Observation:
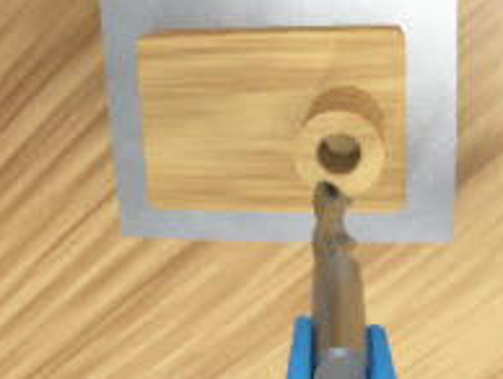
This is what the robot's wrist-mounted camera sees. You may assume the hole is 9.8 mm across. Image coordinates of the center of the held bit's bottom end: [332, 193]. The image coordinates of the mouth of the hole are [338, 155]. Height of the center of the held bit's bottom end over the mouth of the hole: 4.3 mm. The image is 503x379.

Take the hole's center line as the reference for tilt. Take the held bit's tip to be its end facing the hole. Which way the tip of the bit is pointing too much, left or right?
It points too much to the left.
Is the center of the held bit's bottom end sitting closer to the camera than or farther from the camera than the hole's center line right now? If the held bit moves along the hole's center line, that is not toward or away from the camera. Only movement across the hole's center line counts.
farther
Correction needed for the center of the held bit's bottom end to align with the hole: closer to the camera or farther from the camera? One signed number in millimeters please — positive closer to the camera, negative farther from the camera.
7.8
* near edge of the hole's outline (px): [342, 134]
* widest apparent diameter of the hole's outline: 43 px
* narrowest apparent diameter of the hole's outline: 41 px
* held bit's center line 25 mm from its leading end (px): [334, 240]
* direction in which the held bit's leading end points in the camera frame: [0.04, -0.20, 0.98]
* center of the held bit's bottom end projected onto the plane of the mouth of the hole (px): [333, 187]
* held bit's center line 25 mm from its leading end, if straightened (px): [323, 239]
